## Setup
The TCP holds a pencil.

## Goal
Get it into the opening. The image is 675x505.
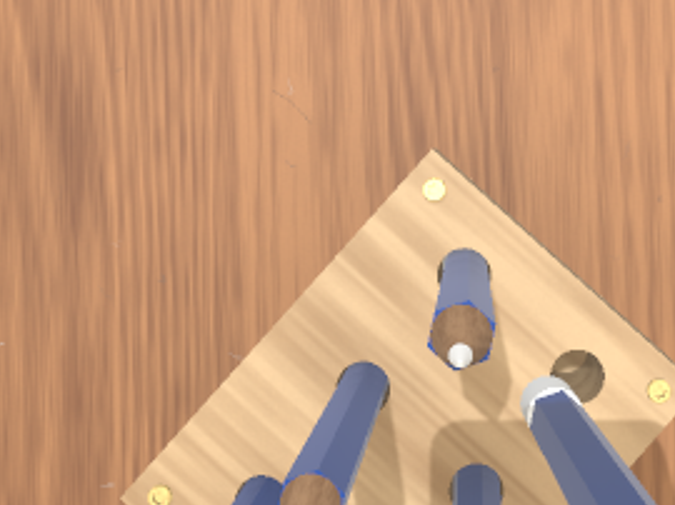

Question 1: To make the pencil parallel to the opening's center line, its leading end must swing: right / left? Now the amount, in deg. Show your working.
Leading end at (546, 401)
50 mm back along its center line: (604, 494)
If it were straight, that would be at (575, 494)
The difference has a component of 29.5 px right
At about 8.11 px/mm, that's 29.5 / 8.11 = 3.6 mm
Its rear end leans asin(3.6 / 50) = 4° that way, so its leading end points left
=> 4° right
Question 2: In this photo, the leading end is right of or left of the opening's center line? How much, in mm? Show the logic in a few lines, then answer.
Leading end at (546, 401), opening at (577, 376)
Gap along the axis ≈ 21.2 mm
Pushed straight in, it lands at (538, 376)
Its miss has a component of 38.7 px left
Scale that way ≈ 5.3 px/mm
Offset = 38.7 / 5.3 = 7.3 mm
=> 7.3 mm left
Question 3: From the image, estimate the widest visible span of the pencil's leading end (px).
43
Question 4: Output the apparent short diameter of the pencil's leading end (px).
42
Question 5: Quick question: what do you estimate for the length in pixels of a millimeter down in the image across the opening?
5.3
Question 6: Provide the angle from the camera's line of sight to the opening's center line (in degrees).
13
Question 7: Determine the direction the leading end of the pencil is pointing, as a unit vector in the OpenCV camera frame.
[-0.07, 0.03, 1.00]
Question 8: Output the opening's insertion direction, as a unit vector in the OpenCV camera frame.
[0.01, 0.03, 1.00]
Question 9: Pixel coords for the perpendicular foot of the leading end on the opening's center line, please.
(589, 402)
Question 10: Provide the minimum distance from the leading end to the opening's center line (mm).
7.3
